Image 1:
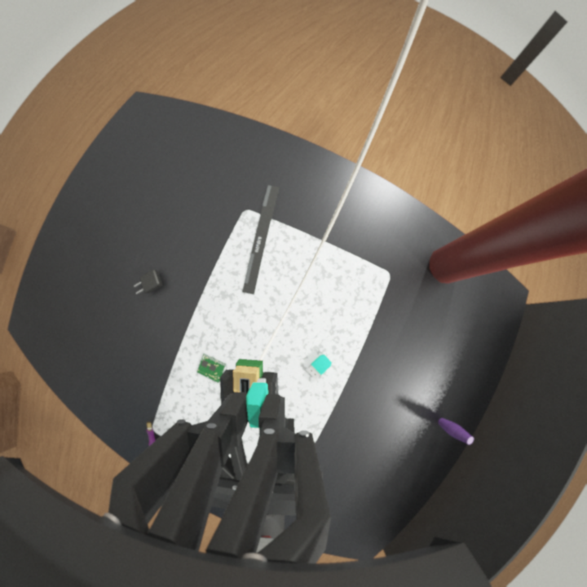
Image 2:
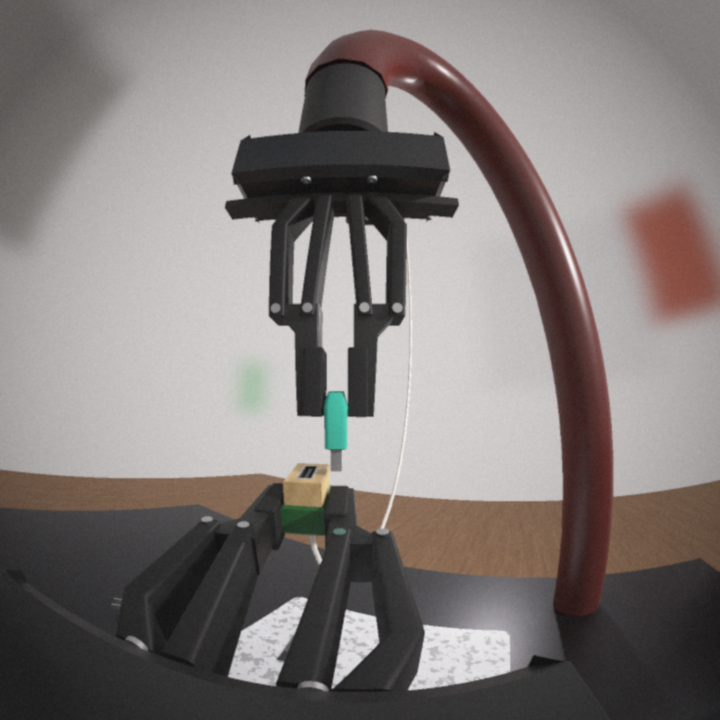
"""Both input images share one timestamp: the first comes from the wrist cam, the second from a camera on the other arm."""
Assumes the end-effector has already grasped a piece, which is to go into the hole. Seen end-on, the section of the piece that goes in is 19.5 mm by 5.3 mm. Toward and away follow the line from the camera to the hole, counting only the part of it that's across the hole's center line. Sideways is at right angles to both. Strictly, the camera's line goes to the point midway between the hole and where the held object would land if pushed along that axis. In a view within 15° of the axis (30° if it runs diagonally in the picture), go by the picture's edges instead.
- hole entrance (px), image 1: (244, 391)
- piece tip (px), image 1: (262, 390)
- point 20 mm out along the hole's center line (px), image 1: (238, 404)
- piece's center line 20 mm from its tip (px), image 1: (258, 404)
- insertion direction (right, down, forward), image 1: [0.03, -0.08, 1.00]
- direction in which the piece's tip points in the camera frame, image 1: [0.03, -0.08, 1.00]
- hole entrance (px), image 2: (308, 471)
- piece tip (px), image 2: (336, 465)
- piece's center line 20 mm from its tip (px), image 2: (336, 425)
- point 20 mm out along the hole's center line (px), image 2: (307, 431)
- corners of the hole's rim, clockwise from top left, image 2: (305, 465), (317, 466), (310, 478), (297, 477)
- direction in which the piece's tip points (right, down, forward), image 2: [0.00, 1.00, -0.05]
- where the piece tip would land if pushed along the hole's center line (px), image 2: (336, 470)
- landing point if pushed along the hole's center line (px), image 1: (263, 389)
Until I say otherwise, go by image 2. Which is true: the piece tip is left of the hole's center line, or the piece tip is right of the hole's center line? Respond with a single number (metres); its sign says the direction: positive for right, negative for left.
0.014
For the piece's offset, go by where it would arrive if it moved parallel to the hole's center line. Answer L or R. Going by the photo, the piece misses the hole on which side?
R
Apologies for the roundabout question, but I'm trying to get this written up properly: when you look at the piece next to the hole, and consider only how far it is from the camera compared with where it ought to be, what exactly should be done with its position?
Move it closer to the camera
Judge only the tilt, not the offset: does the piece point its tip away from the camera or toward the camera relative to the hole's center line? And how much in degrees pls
0°
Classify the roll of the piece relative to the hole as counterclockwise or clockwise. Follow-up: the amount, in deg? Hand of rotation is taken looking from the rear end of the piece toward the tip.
counterclockwise, 4°
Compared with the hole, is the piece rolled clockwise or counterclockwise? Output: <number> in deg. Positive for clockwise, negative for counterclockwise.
-4
